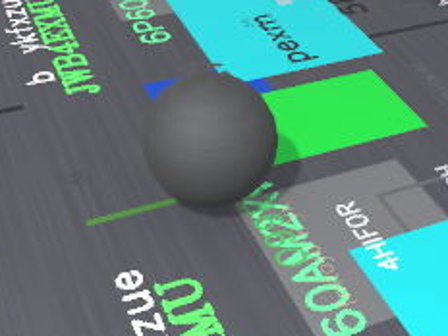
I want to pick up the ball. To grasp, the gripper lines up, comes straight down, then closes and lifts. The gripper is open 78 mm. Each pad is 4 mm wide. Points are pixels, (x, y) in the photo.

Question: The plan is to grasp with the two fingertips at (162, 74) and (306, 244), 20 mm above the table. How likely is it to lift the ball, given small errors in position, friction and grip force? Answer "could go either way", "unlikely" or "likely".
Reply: likely
